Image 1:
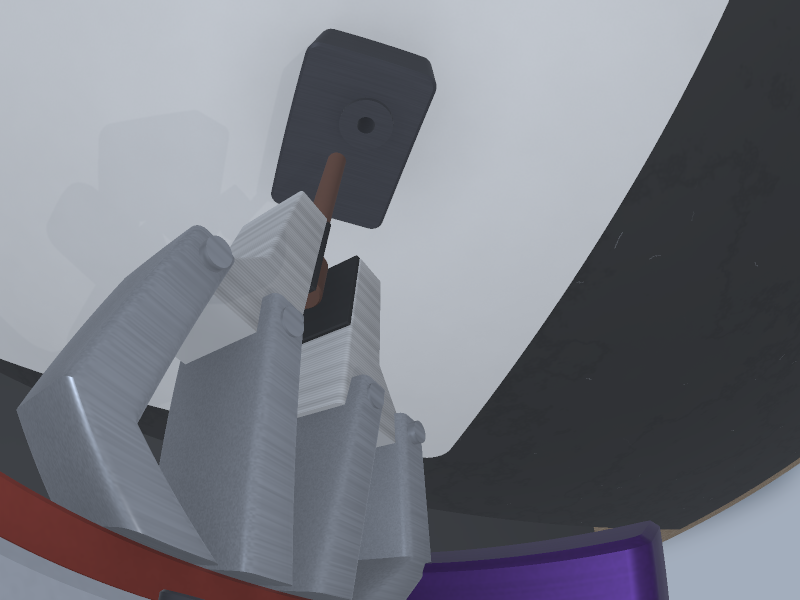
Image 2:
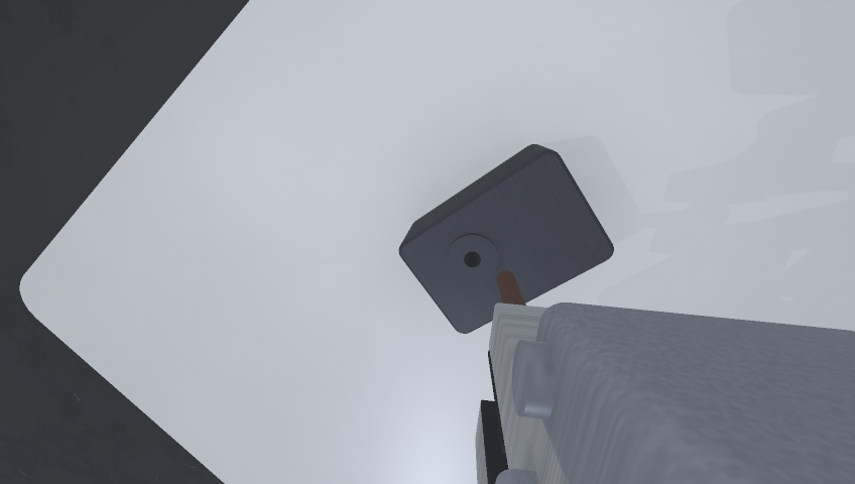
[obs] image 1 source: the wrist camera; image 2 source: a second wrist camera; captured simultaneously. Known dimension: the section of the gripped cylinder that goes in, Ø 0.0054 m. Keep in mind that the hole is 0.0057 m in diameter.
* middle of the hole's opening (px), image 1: [365, 125]
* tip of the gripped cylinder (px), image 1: [336, 160]
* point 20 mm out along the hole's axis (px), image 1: [361, 150]
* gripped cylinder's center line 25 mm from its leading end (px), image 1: [323, 207]
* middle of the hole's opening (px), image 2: [472, 259]
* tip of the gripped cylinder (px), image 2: [505, 279]
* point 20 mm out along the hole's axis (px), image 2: [472, 286]
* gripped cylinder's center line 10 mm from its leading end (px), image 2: [510, 294]
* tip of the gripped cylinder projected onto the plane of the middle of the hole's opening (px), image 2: [501, 260]
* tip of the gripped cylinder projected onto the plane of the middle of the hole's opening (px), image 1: [342, 141]
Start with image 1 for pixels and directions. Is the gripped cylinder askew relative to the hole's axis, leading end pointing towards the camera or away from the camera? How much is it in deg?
towards, 3°
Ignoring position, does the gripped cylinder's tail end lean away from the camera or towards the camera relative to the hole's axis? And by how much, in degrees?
away, 3°
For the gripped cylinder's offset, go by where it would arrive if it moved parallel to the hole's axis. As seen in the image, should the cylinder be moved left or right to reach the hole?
Right
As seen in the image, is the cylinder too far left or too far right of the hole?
Too far left
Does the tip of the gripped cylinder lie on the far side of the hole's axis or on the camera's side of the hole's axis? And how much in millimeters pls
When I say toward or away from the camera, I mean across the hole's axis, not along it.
far side, 7.4 mm
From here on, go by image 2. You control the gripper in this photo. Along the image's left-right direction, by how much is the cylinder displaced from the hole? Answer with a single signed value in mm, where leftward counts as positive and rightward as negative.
-9.5 mm
